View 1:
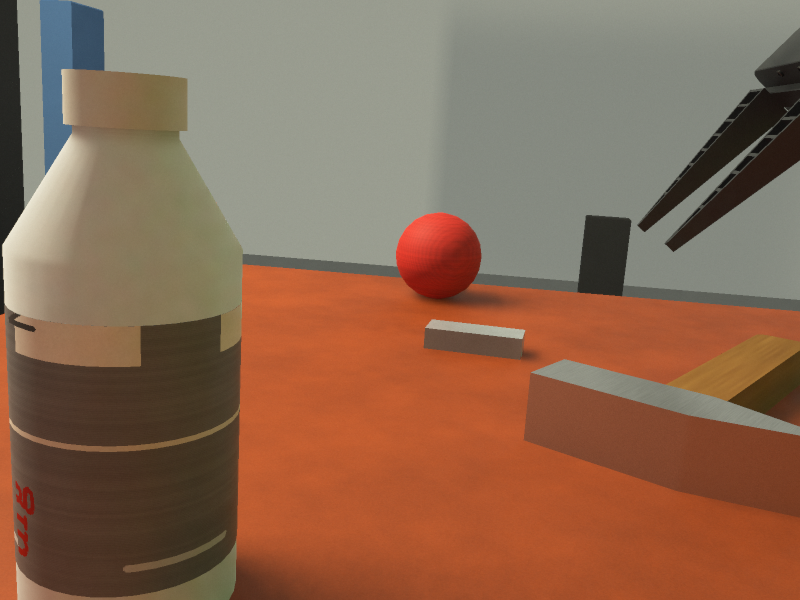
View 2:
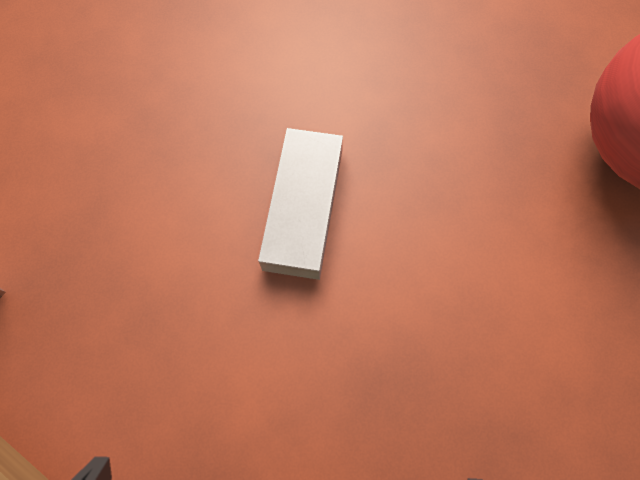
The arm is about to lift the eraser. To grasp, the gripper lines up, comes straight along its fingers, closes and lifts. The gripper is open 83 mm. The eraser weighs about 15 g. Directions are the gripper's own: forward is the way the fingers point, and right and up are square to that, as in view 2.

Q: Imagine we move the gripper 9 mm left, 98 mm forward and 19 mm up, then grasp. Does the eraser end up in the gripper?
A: No.

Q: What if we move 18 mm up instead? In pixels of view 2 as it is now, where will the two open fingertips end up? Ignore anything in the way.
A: (102, 404) and (475, 425)

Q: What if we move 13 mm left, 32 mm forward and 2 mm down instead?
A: (111, 389) and (397, 404)

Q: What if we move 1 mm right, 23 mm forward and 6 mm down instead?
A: (149, 426) and (451, 443)
